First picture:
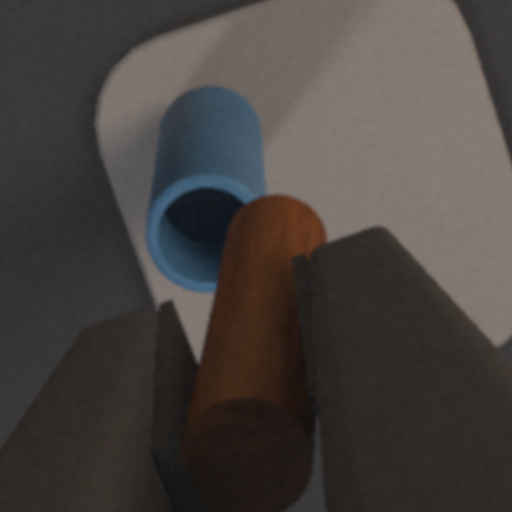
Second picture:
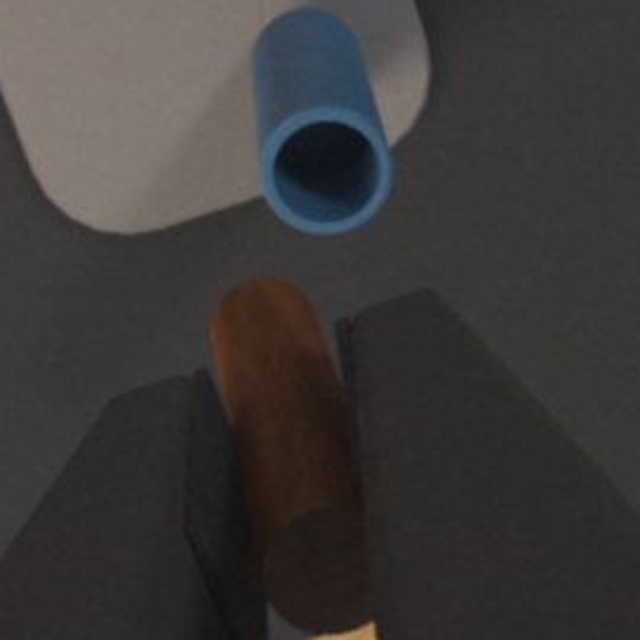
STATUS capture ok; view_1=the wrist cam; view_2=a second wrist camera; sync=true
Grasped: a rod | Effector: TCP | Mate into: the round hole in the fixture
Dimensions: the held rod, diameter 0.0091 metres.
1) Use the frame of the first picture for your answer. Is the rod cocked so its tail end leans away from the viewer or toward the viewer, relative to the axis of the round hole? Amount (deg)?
away, 1.7°
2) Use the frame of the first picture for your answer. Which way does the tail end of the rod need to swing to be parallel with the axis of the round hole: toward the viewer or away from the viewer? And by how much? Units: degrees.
toward, 1.7°
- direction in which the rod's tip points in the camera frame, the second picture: [-0.09, -0.23, 0.97]
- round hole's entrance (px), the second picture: [326, 172]
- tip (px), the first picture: [277, 241]
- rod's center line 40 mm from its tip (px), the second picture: [326, 547]
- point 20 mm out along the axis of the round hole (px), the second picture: [339, 246]
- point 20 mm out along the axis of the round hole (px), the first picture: [205, 302]
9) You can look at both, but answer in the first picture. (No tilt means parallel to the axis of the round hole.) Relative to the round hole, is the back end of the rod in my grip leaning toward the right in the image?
No
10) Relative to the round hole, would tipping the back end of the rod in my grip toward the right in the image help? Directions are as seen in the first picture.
Yes
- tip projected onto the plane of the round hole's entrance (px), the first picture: [271, 174]
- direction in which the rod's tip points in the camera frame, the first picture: [0.09, -0.23, 0.97]
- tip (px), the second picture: [263, 328]
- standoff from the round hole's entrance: 22 mm
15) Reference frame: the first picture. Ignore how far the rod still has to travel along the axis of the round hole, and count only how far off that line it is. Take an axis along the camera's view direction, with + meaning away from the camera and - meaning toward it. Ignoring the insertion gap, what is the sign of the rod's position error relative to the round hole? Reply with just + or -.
-
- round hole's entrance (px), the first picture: [207, 235]
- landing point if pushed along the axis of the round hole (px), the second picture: [257, 237]
